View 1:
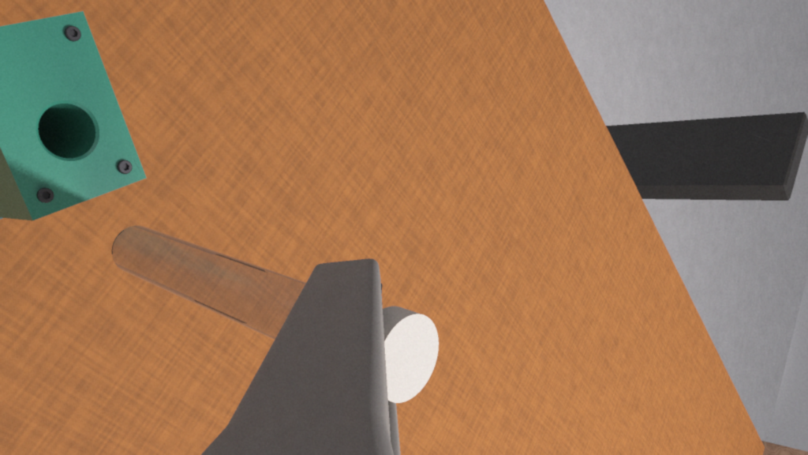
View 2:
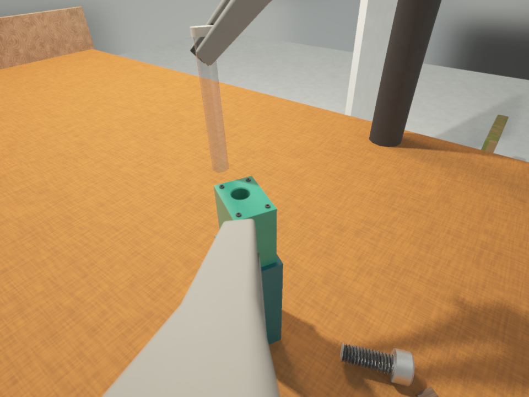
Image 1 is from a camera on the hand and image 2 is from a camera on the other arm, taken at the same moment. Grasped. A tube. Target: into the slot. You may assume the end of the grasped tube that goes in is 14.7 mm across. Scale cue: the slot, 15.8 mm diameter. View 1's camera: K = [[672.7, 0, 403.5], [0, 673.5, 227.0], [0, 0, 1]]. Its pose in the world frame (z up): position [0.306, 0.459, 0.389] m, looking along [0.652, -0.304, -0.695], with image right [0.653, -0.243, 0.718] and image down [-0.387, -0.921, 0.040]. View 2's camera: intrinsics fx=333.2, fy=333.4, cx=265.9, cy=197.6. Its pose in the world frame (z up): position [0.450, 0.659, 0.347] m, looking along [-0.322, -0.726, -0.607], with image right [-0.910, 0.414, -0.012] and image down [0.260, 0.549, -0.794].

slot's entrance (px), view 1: x=68, y=130
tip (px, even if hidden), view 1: x=134, y=248
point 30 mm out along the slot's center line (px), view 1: x=112, y=123
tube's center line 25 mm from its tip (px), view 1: x=175, y=265
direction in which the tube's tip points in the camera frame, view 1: [-0.73, -0.17, 0.66]
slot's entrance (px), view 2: x=240, y=193
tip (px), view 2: x=220, y=169
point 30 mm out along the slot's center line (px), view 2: x=238, y=162
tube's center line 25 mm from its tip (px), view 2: x=217, y=142
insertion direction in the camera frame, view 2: [0.01, 0.79, 0.61]
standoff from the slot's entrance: 2.3 mm
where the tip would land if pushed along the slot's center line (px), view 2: x=221, y=171
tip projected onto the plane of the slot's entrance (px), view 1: x=130, y=248

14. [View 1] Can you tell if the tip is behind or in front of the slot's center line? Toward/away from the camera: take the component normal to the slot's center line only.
behind

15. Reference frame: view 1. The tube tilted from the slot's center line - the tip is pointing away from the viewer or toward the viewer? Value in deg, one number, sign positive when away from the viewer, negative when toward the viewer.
-2

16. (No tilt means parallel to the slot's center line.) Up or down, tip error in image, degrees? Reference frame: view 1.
Up 7°
